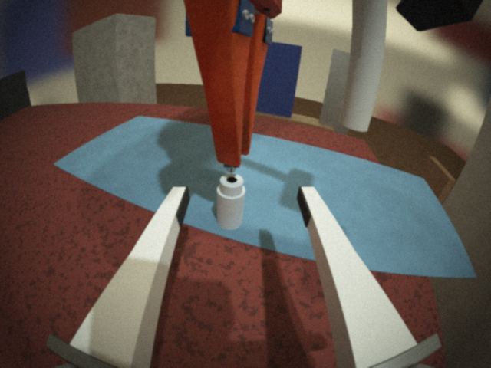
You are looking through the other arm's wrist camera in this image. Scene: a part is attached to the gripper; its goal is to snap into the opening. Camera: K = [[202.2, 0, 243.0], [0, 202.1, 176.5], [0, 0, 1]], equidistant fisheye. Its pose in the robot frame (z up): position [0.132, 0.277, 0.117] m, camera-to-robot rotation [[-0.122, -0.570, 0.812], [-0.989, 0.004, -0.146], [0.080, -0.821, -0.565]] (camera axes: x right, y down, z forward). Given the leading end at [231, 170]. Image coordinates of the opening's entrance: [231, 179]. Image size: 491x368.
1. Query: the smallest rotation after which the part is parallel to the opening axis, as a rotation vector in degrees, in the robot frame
[1, 2, 0]
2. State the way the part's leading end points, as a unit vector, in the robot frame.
[0.04, -0.02, -1.00]
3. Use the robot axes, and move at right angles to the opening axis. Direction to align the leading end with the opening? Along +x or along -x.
-x
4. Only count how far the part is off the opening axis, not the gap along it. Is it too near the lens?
No
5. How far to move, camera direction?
7.4 mm toward the camera.
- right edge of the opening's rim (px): [237, 180]
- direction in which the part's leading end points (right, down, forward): [-0.07, 0.80, 0.60]
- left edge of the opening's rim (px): [226, 179]
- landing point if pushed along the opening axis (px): [231, 173]
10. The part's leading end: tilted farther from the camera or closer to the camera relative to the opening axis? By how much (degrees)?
Unclear from this view: somewhere between 2° closer and 28° farther. A closer look or another angle would help.
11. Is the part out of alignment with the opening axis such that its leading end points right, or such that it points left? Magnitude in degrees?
Hard to tell from this view: probably between 6° left and 23° right. A closer look or another angle would help.
